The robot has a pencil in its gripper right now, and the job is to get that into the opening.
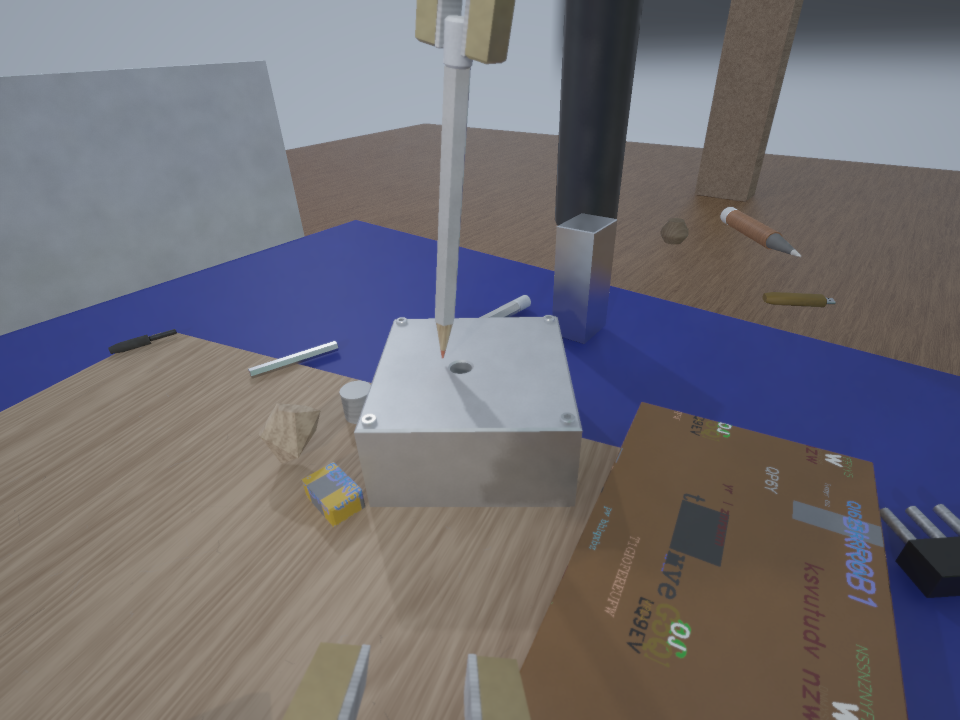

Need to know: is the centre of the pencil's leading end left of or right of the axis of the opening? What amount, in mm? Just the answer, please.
8.6 mm left
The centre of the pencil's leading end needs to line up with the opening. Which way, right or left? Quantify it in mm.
8.6 mm right
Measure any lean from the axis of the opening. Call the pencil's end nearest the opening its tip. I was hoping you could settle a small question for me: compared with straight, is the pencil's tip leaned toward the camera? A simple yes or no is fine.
No
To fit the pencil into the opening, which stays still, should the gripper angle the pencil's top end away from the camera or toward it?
Angle the top end 7 degrees away from the camera.
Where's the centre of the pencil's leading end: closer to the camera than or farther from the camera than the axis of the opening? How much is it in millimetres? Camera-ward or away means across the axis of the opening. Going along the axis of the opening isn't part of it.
4.5 mm farther
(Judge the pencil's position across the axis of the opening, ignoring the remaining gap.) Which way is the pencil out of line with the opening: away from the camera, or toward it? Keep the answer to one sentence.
It is out of line away from the camera.
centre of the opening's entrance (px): x=460, y=366
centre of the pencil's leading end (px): x=442, y=358
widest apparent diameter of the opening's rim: 22 px
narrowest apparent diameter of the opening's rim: 12 px
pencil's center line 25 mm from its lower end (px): x=444, y=315
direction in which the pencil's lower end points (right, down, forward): [-0.09, 0.77, 0.63]
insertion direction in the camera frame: [0.03, 0.84, 0.54]
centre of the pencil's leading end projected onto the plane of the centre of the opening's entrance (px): x=443, y=363
